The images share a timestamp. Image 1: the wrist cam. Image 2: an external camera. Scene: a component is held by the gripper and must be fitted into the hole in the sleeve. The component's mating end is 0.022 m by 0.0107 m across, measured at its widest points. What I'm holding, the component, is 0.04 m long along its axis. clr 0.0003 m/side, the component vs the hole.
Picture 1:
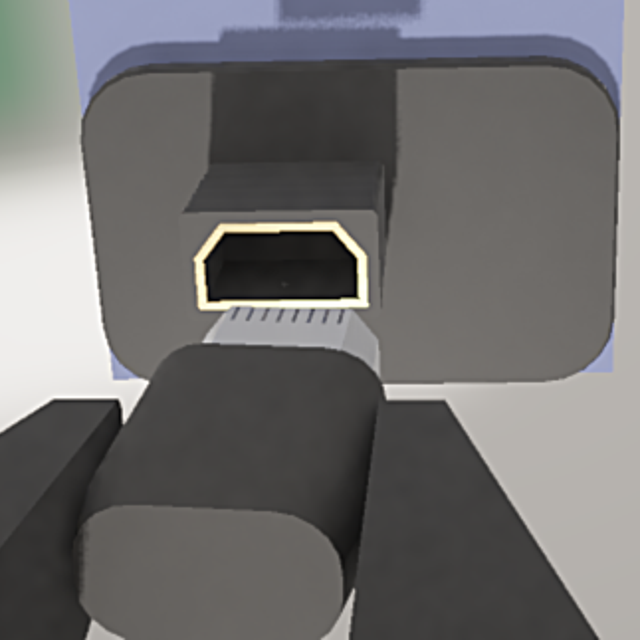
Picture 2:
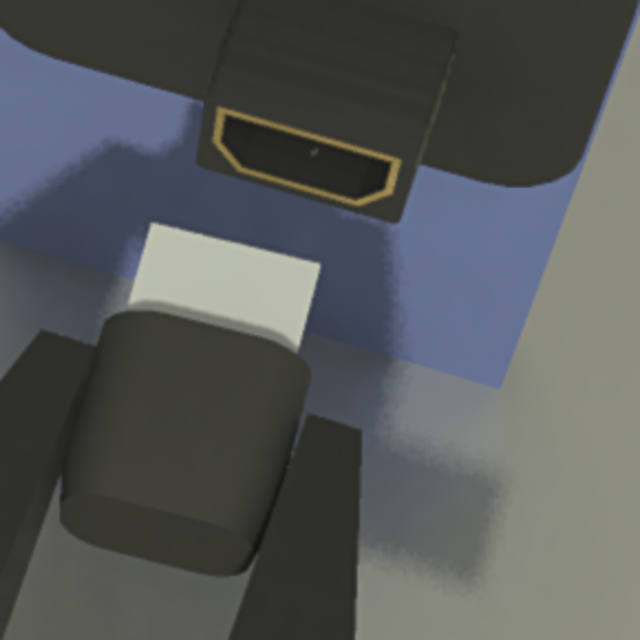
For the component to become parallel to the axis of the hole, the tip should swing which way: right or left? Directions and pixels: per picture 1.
Left
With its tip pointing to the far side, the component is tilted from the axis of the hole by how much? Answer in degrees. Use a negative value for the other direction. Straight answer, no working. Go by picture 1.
-1
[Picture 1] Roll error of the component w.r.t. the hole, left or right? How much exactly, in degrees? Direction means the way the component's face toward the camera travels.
Right, 1°
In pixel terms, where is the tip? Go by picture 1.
(293, 343)
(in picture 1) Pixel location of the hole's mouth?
(280, 266)
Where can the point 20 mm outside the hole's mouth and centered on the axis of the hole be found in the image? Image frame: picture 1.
(258, 337)
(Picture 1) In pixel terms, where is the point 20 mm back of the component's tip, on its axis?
(257, 441)
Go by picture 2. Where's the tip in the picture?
(231, 263)
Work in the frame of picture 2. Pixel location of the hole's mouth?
(303, 160)
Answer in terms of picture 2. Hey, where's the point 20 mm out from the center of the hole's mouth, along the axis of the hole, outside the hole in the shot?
(258, 288)
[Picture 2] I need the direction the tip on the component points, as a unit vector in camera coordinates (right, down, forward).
[0.28, -0.90, 0.34]
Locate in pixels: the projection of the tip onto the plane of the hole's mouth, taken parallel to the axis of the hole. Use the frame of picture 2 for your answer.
(274, 145)
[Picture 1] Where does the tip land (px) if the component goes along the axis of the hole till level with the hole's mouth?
(309, 276)
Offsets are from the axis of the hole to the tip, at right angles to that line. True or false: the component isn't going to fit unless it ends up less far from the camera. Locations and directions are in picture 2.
False
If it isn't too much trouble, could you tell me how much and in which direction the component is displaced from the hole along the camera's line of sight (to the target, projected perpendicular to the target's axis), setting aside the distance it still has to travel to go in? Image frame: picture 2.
1 mm toward the camera
